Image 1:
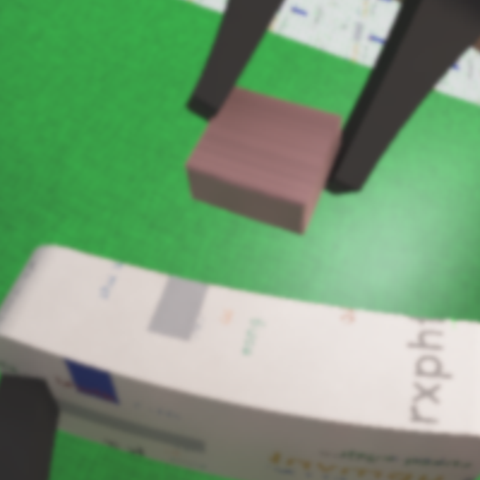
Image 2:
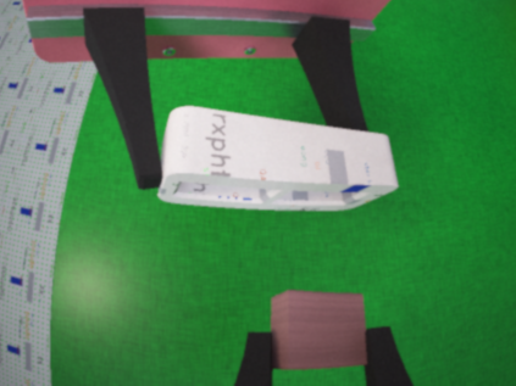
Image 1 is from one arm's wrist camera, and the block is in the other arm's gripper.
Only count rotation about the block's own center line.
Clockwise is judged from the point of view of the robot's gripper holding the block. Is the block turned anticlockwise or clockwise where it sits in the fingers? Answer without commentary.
clockwise
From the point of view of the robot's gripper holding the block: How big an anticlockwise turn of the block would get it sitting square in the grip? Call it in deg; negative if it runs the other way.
25
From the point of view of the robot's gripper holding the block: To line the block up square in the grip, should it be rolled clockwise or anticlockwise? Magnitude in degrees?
25 degrees anticlockwise
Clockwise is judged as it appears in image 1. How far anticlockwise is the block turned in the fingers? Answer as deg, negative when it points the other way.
25
